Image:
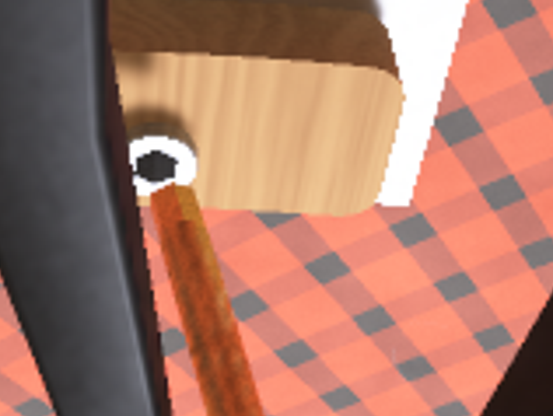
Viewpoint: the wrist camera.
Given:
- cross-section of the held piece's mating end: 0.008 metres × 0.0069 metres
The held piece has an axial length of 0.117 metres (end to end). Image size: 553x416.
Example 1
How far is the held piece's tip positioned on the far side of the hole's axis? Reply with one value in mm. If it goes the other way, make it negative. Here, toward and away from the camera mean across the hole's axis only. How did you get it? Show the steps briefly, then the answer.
Tip at (171, 196), hole at (155, 167)
Gap along the axis ≈ 11.0 mm
Pushed straight in, it lands at (169, 154)
Its miss has a component of 12.0 px closer to the camera
Scale that way ≈ 4.31 px/mm
Offset = 12.0 / 4.31 = 2.8 mm
Answer: -2.8

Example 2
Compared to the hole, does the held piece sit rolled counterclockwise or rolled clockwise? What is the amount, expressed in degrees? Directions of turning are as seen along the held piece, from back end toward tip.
2° counterclockwise

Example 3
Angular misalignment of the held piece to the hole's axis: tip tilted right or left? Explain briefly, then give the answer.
Tip at (171, 196)
30 mm back along its center line: (210, 329)
If it were straight, that would be at (175, 330)
The difference has a component of 35.1 px right
At about 6.73 px/mm, that's 35.1 / 6.73 = 5.2 mm
Its back end leans asin(5.2 / 30) = 10° that way, so its tip points left
Answer: left
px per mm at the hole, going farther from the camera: 4.3
